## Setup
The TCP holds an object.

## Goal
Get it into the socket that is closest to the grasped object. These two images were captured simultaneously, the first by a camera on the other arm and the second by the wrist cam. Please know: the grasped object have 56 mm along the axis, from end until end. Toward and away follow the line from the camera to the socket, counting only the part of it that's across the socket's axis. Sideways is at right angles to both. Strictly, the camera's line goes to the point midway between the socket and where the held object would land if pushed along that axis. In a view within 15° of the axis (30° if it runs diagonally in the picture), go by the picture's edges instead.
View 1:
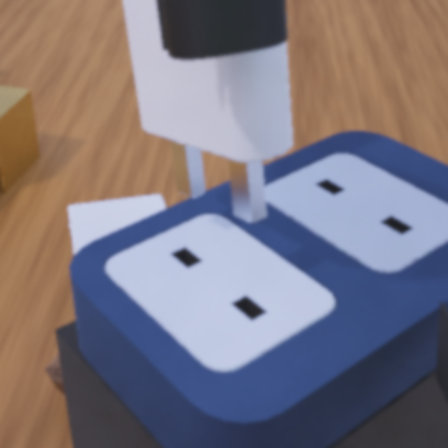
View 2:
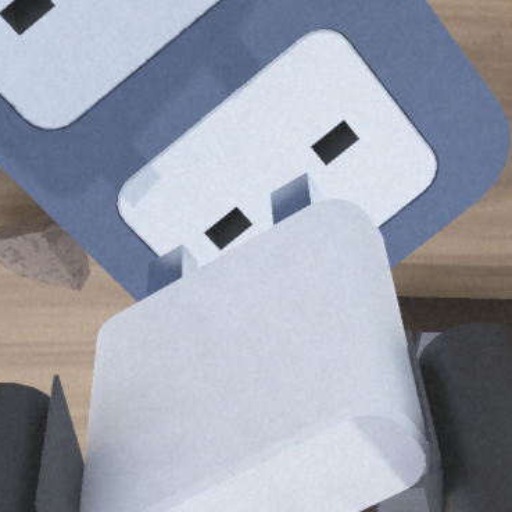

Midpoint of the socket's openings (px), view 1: (216, 281)
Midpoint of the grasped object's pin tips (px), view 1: (219, 205)
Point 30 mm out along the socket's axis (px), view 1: (220, 168)
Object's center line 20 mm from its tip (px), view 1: (209, 120)
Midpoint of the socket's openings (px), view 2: (281, 186)
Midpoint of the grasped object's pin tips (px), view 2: (233, 226)
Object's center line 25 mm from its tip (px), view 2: (238, 334)
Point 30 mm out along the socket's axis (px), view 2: (339, 277)
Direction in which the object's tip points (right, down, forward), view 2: [0.00, -0.52, 0.85]
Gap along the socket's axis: 13 mm
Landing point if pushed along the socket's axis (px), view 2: (213, 187)
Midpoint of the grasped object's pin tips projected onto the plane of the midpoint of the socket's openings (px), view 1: (217, 250)

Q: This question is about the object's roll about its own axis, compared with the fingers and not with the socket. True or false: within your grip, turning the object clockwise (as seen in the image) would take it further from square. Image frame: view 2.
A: False

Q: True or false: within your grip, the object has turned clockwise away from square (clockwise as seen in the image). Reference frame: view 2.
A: False

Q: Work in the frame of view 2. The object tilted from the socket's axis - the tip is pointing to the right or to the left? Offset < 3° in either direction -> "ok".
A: Right

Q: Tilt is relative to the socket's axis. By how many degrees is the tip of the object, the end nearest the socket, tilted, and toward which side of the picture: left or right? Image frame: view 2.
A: 13.7° to the right

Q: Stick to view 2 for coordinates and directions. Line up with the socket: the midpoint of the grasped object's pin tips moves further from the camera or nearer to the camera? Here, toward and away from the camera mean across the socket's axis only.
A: Further

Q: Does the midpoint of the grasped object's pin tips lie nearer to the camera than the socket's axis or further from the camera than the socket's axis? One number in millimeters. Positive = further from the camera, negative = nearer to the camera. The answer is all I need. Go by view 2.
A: -6

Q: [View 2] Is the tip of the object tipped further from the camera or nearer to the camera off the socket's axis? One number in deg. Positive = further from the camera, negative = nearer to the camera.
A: -0.8

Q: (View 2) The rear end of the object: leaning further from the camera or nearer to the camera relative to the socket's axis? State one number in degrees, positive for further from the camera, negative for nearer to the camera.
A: 0.8

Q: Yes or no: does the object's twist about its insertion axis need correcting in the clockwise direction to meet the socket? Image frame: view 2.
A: No

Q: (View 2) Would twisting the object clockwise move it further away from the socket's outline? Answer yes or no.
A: Yes

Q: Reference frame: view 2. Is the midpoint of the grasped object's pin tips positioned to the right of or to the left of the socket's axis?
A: Left
